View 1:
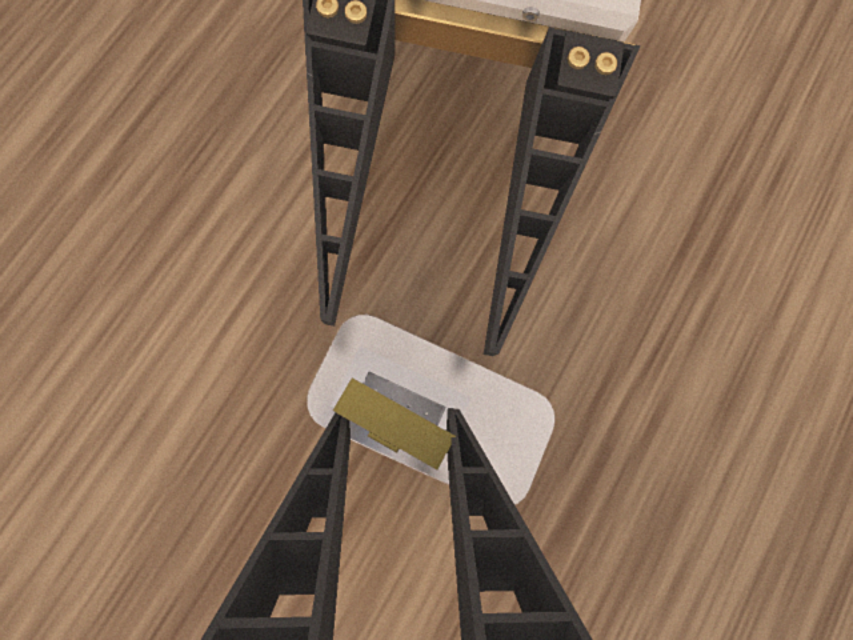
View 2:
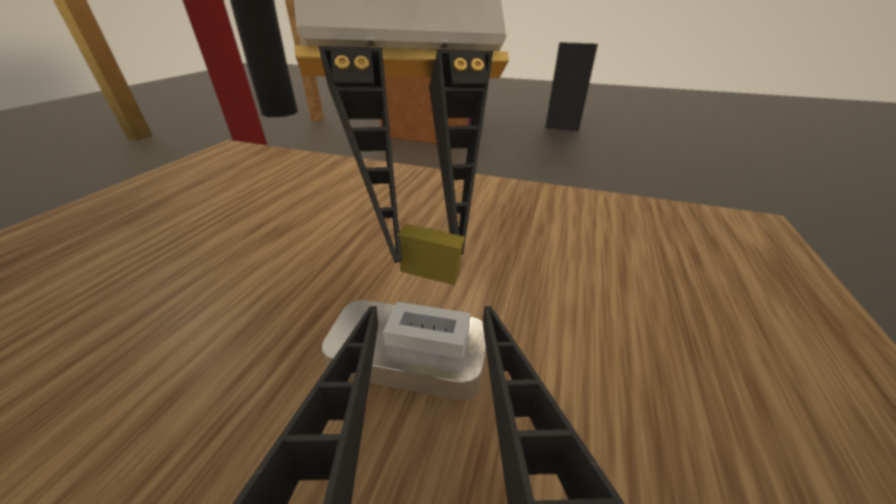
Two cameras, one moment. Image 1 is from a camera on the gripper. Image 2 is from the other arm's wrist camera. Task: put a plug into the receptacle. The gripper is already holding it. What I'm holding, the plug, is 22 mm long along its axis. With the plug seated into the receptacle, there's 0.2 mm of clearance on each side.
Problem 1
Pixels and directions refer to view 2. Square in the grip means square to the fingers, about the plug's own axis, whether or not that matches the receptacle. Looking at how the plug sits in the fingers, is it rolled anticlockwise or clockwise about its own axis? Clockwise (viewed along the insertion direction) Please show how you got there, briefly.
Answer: Across its leading end, its midline runs from (403, 266) to (457, 280)
Square in the fingers, that would run from (401, 276) to (457, 270)
So it's rolled about 29° clockwise
So: clockwise
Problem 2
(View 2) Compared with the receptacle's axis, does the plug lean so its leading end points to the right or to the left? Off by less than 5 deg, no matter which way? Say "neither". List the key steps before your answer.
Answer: Leading end at (430, 273)
20 mm back along its center line: (431, 239)
If it were straight, that would be at (428, 238)
The difference has a component of 2.3 px to the right
At about 2.26 px/mm, that's 2.3 / 2.26 = 1.0 mm
Its back end leans asin(1.0 / 20) = 3° that way, so its leading end points to the left
So: neither
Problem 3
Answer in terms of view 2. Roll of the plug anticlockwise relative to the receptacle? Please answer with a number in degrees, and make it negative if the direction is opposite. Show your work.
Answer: Across its leading end, its midline runs from (403, 266) to (457, 280)
Matched to the receptacle, that would run from (402, 268) to (457, 278)
So it's rolled about 5° clockwise
So: -5
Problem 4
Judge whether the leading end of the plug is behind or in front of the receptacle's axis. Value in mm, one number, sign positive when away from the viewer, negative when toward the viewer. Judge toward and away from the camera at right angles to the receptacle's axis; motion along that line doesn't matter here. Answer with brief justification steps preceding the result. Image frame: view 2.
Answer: Leading end at (430, 273), receptacle at (428, 322)
Gap along the axis ≈ 24.6 mm
Pushed straight in, it lands at (431, 310)
Its miss has a component of 12.0 px away from the viewer
Scale that way ≈ 1.44 px/mm
Offset = 12.0 / 1.44 = 8.3 mm
So: 8.3
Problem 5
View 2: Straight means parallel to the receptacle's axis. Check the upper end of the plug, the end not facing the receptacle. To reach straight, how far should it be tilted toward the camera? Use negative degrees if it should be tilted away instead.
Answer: -3°
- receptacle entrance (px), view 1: (401, 401)
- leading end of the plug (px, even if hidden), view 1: (394, 427)
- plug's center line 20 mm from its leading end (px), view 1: (394, 423)
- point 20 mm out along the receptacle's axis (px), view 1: (405, 399)
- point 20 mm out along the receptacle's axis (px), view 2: (426, 292)
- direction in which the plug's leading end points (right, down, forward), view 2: [-0.06, 0.78, 0.62]
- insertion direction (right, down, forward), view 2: [0.00, 0.81, 0.59]
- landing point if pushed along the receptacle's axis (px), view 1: (391, 427)
